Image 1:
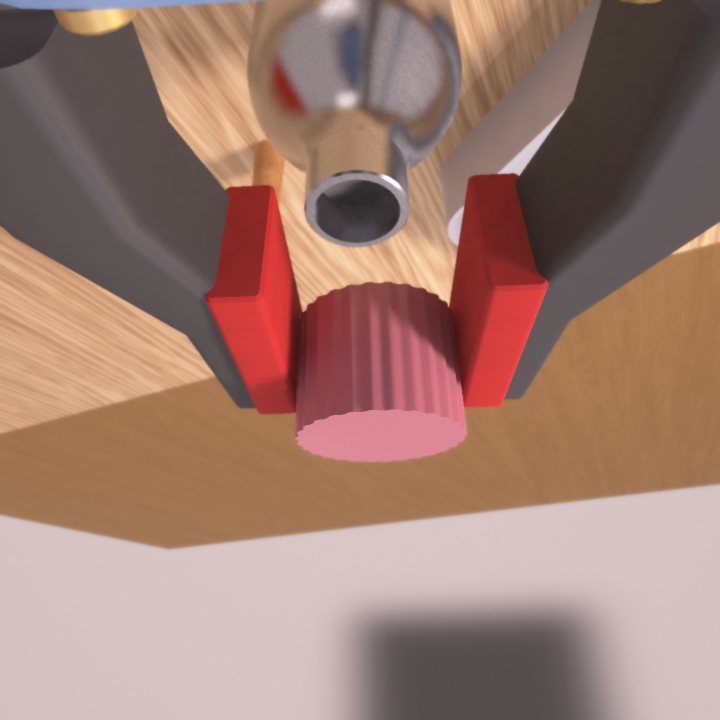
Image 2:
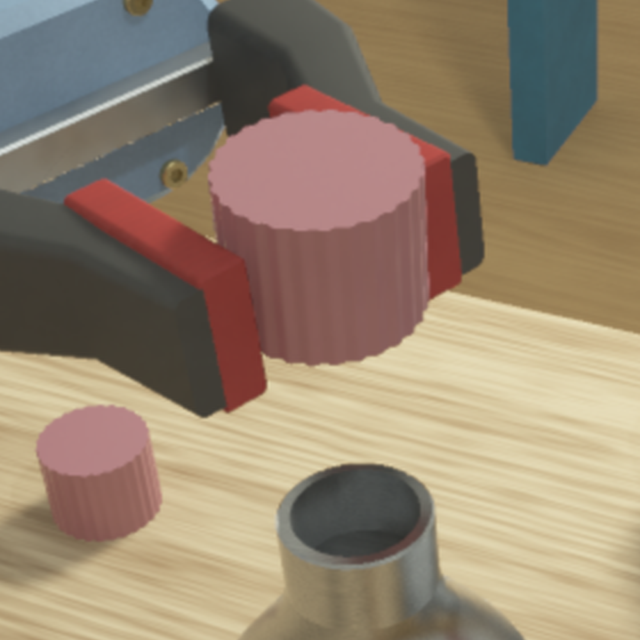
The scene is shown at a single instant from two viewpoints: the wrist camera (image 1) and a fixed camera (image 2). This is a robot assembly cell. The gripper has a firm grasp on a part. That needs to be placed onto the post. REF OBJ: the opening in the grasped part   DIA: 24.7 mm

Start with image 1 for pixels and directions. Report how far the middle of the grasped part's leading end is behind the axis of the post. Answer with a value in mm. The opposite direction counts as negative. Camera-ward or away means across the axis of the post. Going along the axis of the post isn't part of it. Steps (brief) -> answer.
Image 1: leading end at (376,325), post at (357,213)
Image 2: leading end at (326,301), post at (355,512)
Let g be the gap along the axis, d the offset away from image 1's camera, and s the offset to the right in image 1
s ≈ 3.3 mm
In image 1 it looks 20.0 mm out along the axis: 0.71 g + 0.7 d - 0.01 s = 20.0
In image 2 it looks 29.6 mm out along the axis: 0.75 g - 0.55 d + 0.37 s = 29.6
Solving: g = 33.7 mm, d = -5.6 mm
=> -5.6
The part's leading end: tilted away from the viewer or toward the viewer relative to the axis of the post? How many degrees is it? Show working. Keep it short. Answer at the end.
Leading end at (376,325)
20 mm back along its center line: (380,428)
If it were straight, that would be at (379,426)
The difference has a component of 2.3 px away from the viewer
At about 2.22 px/mm, that's 2.3 / 2.22 = 1.0 mm
Its back end leans asin(1.0 / 20) = 3° that way, so its leading end points toward the viewer
=> Toward, 3 degrees
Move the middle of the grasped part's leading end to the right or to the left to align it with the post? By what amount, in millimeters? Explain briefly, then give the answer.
Leading end at (376,325), post at (357,213)
Gap along the axis ≈ 33.6 mm
Pushed straight on, it lands at (371,194)
Its miss has a component of 14.8 px to the right
Scale that way ≈ 4.53 px/mm
Offset = 14.8 / 4.53 = 3.3 mm
=> Left, 3.3 mm
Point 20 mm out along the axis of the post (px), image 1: (358,285)
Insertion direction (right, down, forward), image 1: [-0.02, -0.87, 0.48]
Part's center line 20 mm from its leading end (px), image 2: (317,180)
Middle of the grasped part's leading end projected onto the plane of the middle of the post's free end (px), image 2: (348,484)
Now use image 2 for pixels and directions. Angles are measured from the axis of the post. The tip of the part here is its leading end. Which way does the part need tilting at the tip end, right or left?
Right
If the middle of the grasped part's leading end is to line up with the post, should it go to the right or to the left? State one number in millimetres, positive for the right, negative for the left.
0.5
